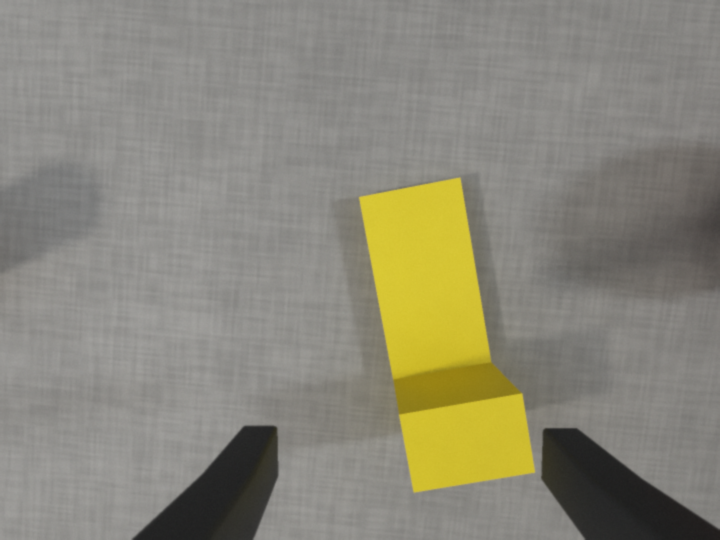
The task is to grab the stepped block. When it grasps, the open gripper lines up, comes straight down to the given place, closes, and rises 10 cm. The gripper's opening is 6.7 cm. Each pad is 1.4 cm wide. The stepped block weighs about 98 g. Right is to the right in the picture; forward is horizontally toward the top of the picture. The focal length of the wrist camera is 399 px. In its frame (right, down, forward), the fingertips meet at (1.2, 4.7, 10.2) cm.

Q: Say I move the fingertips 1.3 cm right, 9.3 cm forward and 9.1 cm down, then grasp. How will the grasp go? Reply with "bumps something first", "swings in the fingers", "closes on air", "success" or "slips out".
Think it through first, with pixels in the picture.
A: Open fingertips: (347, 156) and (492, 155)
Their height above the table: 0.6 cm
Way in: clear.
Between the pads: nothing. They close 0.3 cm to the side of it.
Answer: closes on air

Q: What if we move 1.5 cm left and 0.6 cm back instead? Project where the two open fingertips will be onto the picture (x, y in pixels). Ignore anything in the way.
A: (221, 475) and (482, 478)

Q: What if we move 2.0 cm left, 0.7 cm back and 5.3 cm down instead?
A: (258, 398) and (430, 399)
